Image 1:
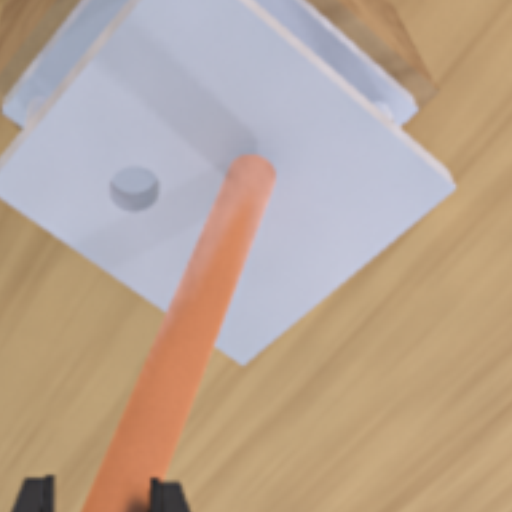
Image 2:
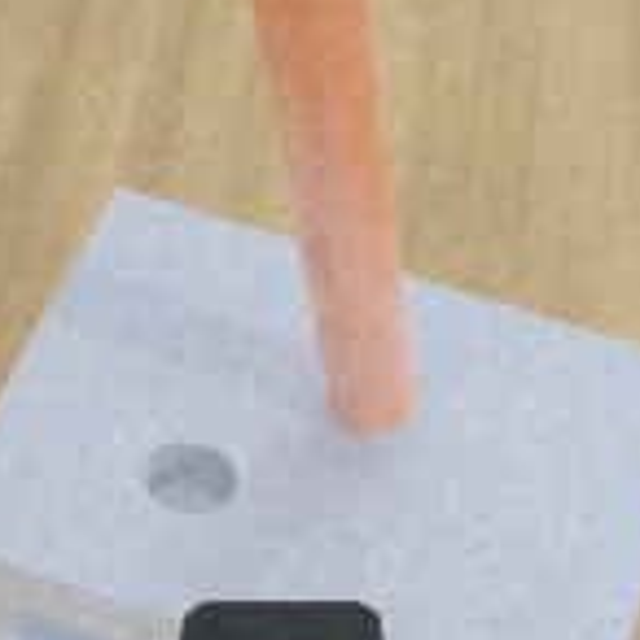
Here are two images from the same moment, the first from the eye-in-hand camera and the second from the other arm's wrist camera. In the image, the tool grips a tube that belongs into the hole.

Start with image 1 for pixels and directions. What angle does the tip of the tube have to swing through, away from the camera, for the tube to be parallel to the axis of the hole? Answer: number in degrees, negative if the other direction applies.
4
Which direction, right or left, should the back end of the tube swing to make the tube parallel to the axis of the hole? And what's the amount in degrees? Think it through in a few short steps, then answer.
Tip at [252, 175]
50 mm back along its center line: [168, 381]
If it were straight, that would be at [286, 361]
The difference has a component of 118.8 px left
At about 7.64 px/mm, that's 118.8 / 7.64 = 15.5 mm
Its back end leans asin(15.5 / 50) = 18° that way, so its tip points right
Final answer: Right, 18 degrees
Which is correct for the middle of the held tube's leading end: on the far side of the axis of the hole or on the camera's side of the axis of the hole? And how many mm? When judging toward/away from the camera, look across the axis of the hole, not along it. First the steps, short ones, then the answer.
Image 1: tip at [252, 175], hole at [134, 189]
Image 2: tip at [370, 396], hole at [189, 477]
Let g be the gap along the axis, d the offset away from image 1's camera, and s the offset to the right in image 1
s ≈ 19.7 mm
In image 1 it looks -1.7 mm out along the axis: 0.48 g + 0.87 d - 0.1 s = -1.7
In image 2 it looks 10.4 mm out along the axis: 0.63 g - 0.63 d + 0.45 s = 10.4
Solving: g = 1.8 mm, d = -0.7 mm
Final answer: Camera's side, 0.7 mm
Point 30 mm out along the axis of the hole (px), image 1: [135, 288]
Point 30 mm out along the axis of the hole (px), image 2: [226, 250]
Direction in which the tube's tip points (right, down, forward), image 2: [0.23, 0.48, 0.84]
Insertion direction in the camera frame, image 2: [-0.02, 0.66, 0.75]
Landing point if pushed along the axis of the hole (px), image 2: [367, 408]
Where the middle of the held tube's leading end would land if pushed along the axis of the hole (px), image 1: [251, 170]
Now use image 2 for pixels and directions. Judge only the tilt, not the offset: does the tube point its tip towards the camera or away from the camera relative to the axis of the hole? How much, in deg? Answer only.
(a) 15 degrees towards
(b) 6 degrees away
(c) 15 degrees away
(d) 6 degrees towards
c
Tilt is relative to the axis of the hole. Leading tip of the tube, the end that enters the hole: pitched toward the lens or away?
Away
